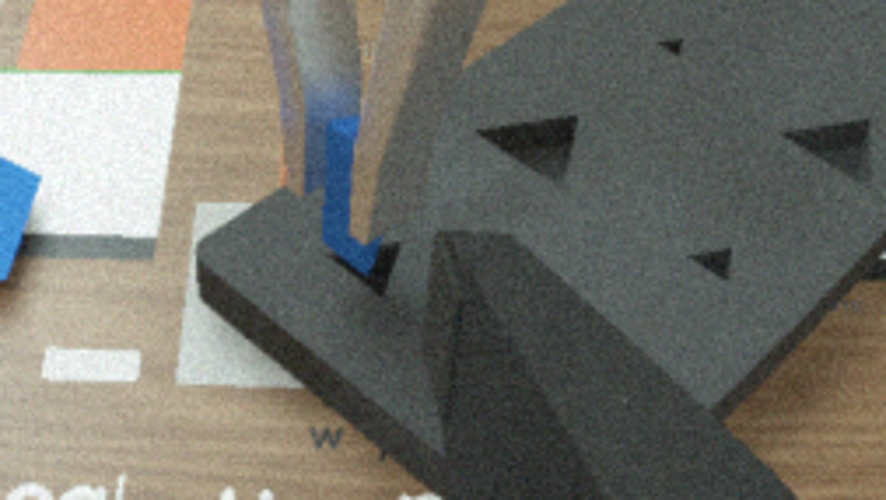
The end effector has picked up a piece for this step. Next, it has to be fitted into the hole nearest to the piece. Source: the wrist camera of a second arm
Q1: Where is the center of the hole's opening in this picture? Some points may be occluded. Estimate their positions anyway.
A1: [371, 264]
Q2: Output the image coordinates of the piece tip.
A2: [358, 251]
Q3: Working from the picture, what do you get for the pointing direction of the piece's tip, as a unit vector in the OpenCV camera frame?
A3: [0.04, 0.68, 0.73]
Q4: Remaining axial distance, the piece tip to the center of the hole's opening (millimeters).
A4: 6.8 mm
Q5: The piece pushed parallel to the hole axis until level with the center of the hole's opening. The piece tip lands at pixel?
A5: [356, 276]
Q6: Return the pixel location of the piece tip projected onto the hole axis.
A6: [373, 239]
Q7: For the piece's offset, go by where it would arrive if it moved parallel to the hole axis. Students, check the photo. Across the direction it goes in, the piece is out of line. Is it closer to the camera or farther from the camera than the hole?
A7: Closer
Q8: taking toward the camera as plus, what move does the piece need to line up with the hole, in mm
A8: -3.3 mm
